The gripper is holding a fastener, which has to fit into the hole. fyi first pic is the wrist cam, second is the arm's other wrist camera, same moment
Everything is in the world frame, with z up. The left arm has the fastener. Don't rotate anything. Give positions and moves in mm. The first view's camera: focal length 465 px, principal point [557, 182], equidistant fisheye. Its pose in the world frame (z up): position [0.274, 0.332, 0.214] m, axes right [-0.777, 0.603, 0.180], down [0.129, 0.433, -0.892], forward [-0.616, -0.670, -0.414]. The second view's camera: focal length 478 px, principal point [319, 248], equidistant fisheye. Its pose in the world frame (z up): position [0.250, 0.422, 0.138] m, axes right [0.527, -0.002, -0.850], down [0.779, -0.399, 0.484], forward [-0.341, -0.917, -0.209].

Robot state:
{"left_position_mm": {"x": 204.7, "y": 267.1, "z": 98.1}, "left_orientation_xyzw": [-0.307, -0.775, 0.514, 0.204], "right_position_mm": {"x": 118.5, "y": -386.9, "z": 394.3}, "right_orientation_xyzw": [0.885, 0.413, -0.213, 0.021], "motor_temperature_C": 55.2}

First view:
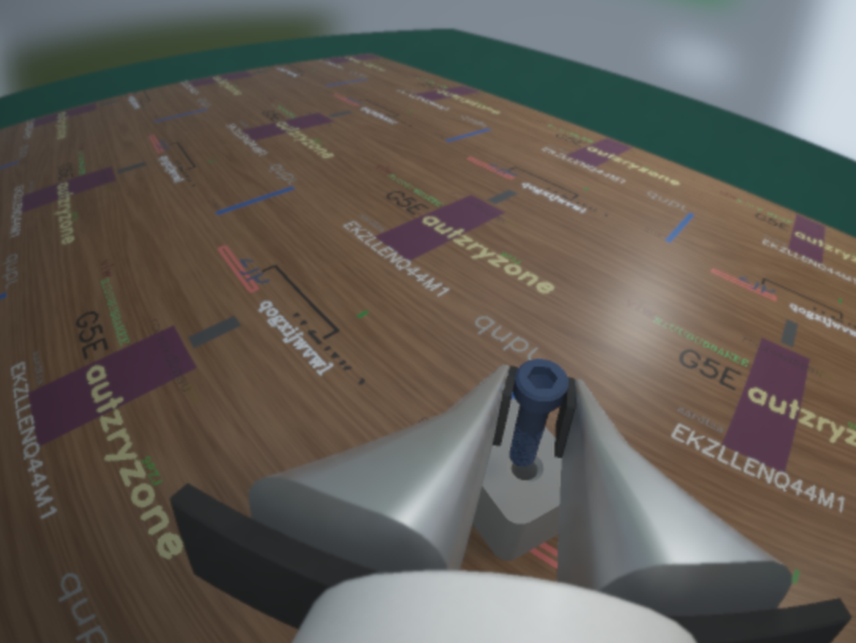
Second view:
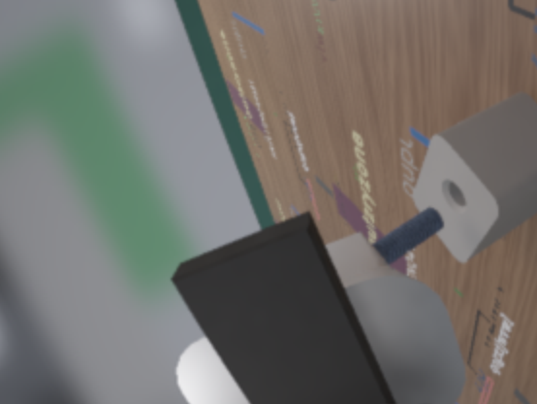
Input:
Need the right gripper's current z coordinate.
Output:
394.3
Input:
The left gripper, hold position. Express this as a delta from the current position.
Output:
{"x": 0.0, "y": 0.0, "z": 0.0}
